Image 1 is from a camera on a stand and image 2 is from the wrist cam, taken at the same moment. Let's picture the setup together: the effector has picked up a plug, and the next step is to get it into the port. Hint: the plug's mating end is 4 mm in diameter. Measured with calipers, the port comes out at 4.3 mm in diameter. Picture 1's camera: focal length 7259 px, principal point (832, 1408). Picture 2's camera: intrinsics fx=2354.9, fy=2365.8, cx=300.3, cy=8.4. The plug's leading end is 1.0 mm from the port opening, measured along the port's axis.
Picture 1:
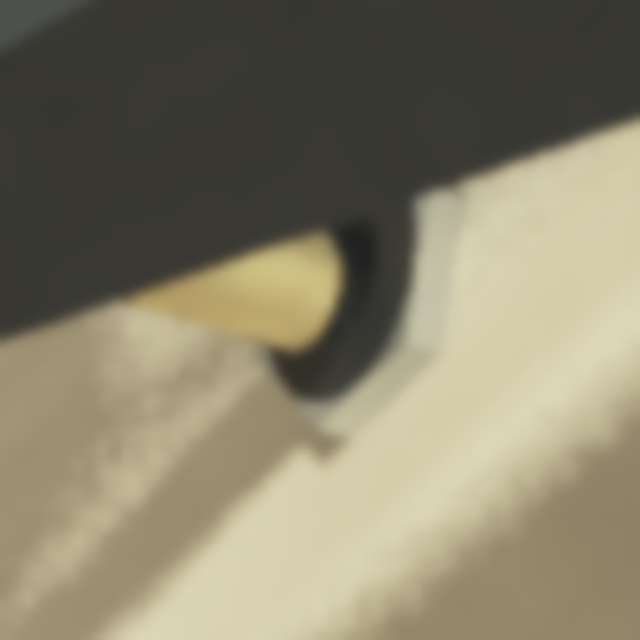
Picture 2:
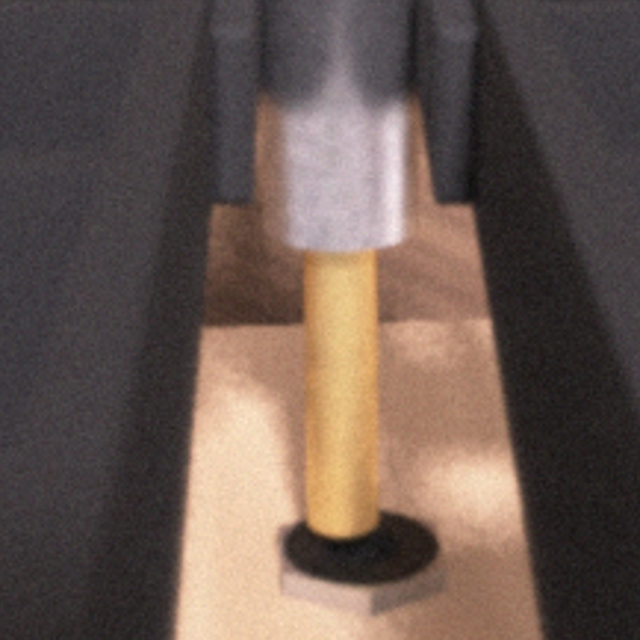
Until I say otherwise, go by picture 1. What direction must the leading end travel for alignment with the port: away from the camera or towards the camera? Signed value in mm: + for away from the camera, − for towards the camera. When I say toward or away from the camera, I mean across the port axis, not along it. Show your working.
Picture 1: leading end at (318, 293), port at (341, 274)
Picture 2: leading end at (342, 529), port at (360, 546)
Let g be the gap along the axis, d the offset away from picture 1's camera, and s the offset downward in picture 1
s ≈ 0.8 mm
In picture 1 it looks 0.6 mm out along the axis: 0.85 g + 0.53 d = 0.6
In picture 2 it looks -1.0 mm across the axis (right is positive): 0.61 d - 0.79 s = -1.0
Solving: g = 1.1 mm, d = -0.6 mm
Final answer: 0.6
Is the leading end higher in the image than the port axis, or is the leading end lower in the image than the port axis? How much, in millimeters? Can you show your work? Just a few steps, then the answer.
Leading end at (318, 293), port at (341, 274)
Gap along the axis ≈ 1.0 mm
Pushed straight in, it lands at (343, 300)
Its miss has a component of 24.4 px down in the image
Scale that way ≈ 30.21 px/mm
Offset = 24.4 / 30.21 = 0.8 mm
Final answer: lower, 0.8 mm
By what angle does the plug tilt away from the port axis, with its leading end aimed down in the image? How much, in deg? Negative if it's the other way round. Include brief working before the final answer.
Leading end at (318, 293)
10 mm back along its center line: (61, 226)
If it were straight, that would be at (65, 219)
The difference has a component of 8.1 px down in the image
At about 31.09 px/mm, that's 8.1 / 31.09 = 0.3 mm
Its rear end leans asin(0.3 / 10) = 2° that way, so its leading end points up in the image
Final answer: -2
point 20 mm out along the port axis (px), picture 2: (363, 210)
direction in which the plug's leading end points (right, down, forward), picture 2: [0.01, 0.97, 0.25]
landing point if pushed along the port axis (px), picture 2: (342, 546)
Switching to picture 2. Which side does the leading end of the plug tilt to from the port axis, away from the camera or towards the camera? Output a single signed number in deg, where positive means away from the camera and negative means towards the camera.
-1
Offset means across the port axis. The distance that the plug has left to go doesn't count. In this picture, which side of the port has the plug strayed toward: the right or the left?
It has strayed toward the left.
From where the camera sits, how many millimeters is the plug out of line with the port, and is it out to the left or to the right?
1.0 mm, to the left
